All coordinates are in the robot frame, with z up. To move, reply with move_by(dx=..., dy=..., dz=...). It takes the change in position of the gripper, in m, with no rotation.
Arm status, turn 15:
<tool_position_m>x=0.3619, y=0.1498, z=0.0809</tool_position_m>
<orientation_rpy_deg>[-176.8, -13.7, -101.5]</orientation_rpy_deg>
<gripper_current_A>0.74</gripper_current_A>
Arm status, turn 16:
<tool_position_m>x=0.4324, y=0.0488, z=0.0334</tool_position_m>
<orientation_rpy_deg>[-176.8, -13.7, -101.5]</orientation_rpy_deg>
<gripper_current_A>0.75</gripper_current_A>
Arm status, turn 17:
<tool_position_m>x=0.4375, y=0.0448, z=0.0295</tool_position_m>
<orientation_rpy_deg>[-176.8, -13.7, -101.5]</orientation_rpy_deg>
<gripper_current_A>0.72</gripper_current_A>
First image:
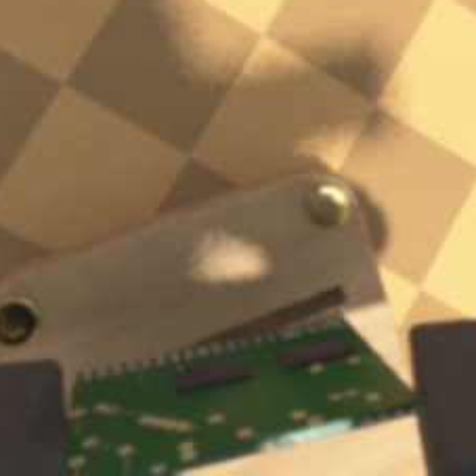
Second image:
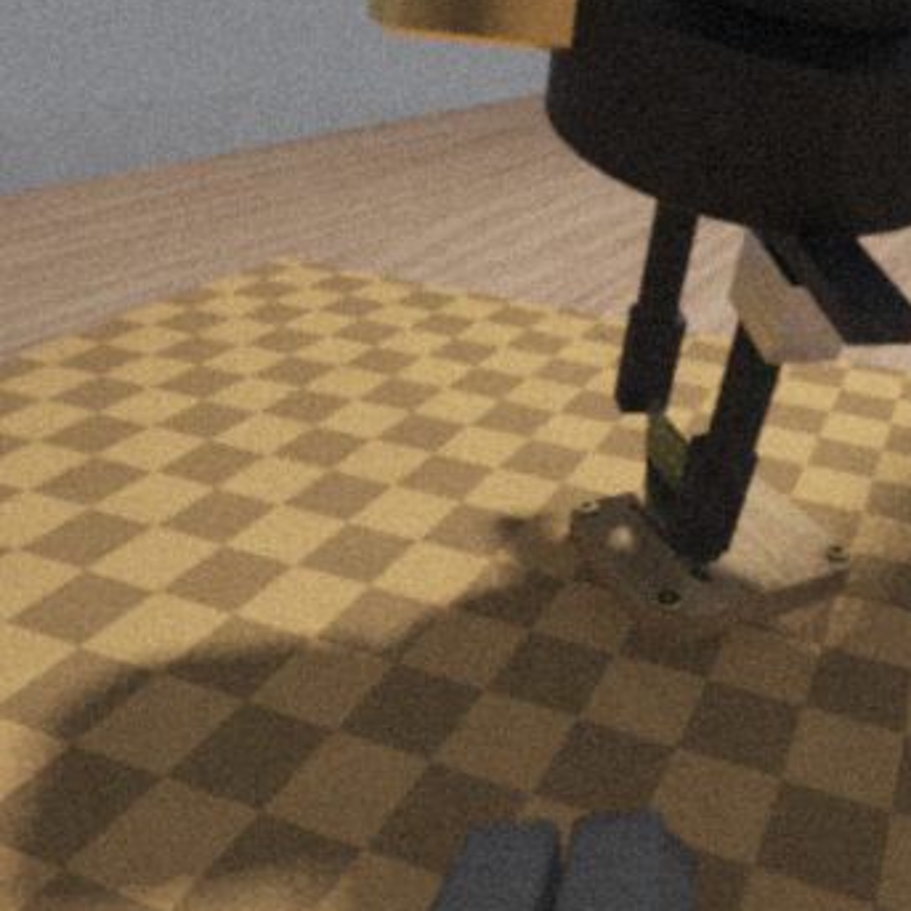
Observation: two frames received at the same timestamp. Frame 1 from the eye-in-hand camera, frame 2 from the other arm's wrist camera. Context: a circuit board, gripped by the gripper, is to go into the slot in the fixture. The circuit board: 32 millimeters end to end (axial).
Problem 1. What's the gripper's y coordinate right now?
0.0448
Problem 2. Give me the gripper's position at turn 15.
x=0.3619, y=0.1498, z=0.0809
